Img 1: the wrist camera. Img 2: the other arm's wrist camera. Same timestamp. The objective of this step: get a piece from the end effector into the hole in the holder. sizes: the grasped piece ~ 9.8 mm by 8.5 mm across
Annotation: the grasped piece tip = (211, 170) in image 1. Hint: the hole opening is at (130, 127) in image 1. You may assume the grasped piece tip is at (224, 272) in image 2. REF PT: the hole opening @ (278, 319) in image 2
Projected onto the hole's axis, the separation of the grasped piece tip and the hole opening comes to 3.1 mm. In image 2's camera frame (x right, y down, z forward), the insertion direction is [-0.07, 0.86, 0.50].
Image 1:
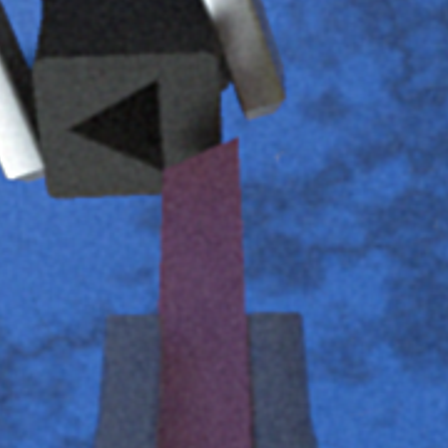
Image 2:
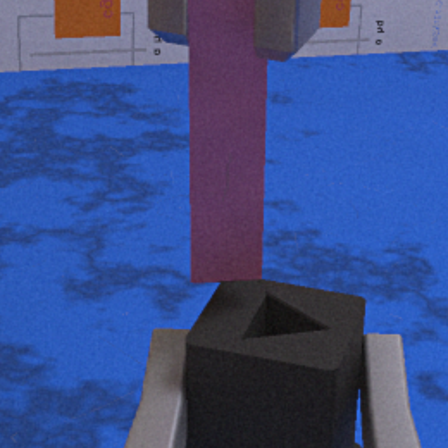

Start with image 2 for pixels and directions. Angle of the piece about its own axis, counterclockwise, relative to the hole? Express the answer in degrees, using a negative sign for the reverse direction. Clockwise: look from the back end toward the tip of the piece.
-5
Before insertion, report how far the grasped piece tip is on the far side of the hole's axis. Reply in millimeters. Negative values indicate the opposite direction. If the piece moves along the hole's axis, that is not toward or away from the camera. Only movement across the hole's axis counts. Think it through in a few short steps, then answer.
Image 2: tip at (224, 272), hole at (278, 319)
Image 1: tip at (211, 170), hole at (130, 127)
Let g be the gap along the axis, d the offset away from image 2's camera, and s the offset to the right in image 2
s ≈ -7.7 mm
In image 2 it looks 6.2 mm out along the axis: 0.84 g + 0.54 d + 0.01 s = 6.2
In image 1 it looks 4.3 mm out along the axis: 0.5 g + 0.8 d + 0.34 s = 4.3
Solving: g = 3.2 mm, d = 6.6 mm
So: 6.6
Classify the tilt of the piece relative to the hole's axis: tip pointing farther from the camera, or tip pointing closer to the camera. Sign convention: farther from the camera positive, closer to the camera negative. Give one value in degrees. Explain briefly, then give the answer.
If it were straight, the piece would be seen about 59° from end-on
It's seen about 58° from end-on
Its back end leans 59 - 58 = 1° closer to the camera, so its tip points farther from the camera
So: 1
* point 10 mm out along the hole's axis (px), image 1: (127, 171)
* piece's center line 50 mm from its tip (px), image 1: (215, 440)
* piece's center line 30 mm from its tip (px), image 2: (225, 72)
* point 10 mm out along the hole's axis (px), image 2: (281, 256)
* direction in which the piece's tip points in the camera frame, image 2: [-0.06, 0.86, 0.51]
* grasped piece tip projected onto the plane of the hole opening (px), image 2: (223, 291)
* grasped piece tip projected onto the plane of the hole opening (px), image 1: (211, 156)
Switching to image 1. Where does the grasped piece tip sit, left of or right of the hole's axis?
right
